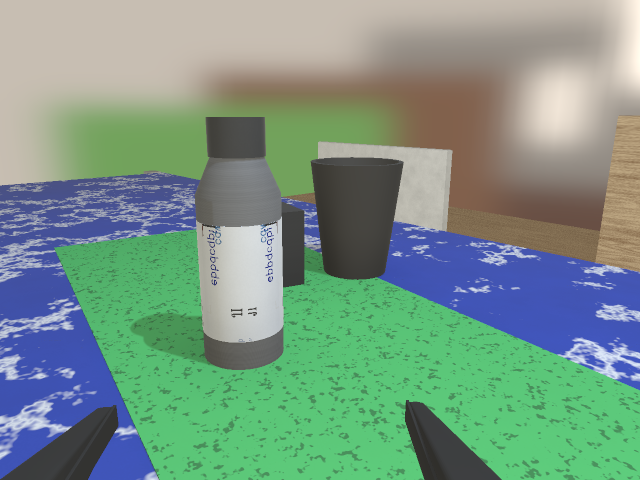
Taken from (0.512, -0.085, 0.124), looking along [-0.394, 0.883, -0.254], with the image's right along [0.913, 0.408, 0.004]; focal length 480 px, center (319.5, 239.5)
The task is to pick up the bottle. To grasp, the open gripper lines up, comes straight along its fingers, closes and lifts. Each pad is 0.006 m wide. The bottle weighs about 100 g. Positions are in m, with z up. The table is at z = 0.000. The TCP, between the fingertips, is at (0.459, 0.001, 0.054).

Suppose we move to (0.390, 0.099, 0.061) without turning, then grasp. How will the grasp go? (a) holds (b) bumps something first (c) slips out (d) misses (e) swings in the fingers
c

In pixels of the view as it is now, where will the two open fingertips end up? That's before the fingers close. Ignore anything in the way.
(169, 251) and (315, 250)

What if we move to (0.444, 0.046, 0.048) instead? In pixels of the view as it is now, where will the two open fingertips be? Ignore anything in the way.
(188, 347) and (393, 344)
